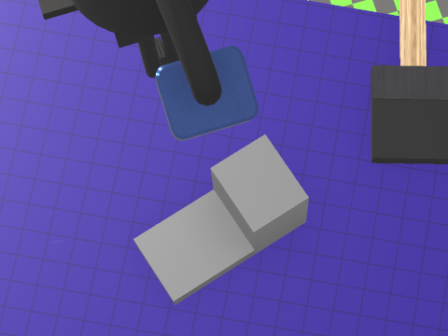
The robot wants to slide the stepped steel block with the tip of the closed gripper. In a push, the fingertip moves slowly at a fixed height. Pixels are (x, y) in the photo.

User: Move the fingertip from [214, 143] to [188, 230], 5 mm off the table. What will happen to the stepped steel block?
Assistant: It slides, and turns counterclockwise by about 25° (seen from above).
